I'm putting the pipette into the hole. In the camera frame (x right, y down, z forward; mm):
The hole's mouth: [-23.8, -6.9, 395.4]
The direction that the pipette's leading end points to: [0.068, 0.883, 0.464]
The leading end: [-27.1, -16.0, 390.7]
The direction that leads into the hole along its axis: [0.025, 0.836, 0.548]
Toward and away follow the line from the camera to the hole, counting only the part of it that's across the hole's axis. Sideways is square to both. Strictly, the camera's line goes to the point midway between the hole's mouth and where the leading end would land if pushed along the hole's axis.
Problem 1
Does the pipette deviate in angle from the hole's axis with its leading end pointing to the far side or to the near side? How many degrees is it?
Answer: Near side, 6 deg
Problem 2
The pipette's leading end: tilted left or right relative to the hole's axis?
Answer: Right
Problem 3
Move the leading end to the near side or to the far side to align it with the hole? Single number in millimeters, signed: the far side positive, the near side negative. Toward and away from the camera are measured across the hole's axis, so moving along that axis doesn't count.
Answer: -1.3
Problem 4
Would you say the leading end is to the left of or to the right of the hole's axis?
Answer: Left
